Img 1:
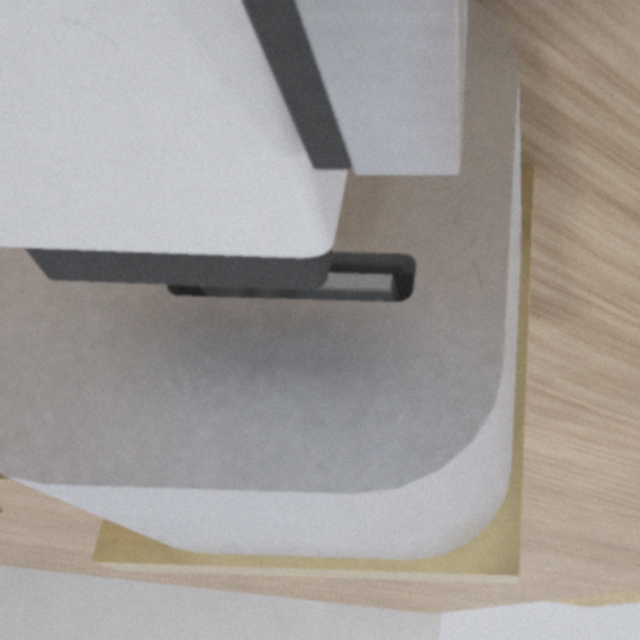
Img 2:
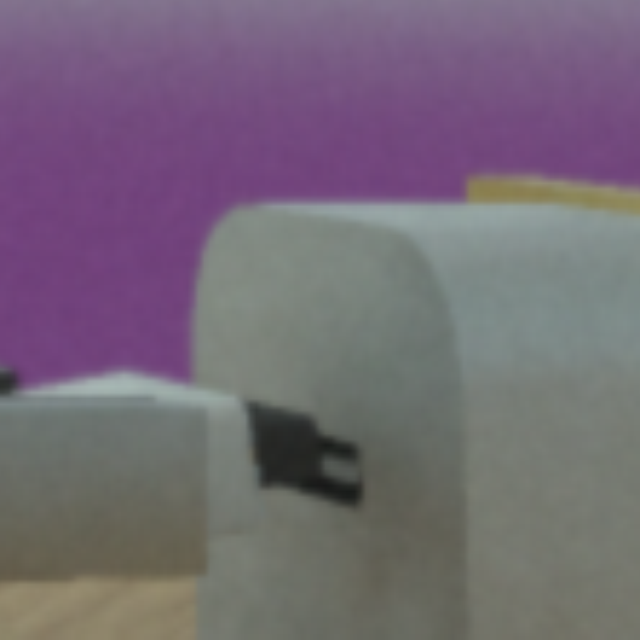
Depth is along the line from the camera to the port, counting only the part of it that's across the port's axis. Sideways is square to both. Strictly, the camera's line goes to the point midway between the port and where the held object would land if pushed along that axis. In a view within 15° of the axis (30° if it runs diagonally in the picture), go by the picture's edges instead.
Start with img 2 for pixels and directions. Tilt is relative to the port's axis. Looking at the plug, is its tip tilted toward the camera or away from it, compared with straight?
toward
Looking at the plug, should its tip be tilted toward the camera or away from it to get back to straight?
away
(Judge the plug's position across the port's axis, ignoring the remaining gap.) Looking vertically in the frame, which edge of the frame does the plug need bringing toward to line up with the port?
The bottom edge
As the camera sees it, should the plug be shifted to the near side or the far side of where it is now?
the far side
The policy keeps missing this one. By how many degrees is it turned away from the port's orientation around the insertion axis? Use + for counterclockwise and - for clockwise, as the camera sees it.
2°
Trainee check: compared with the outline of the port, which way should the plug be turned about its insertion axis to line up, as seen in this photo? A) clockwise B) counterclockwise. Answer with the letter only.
A
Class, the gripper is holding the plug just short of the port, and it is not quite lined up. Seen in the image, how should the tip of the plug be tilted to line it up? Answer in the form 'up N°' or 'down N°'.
down 8°
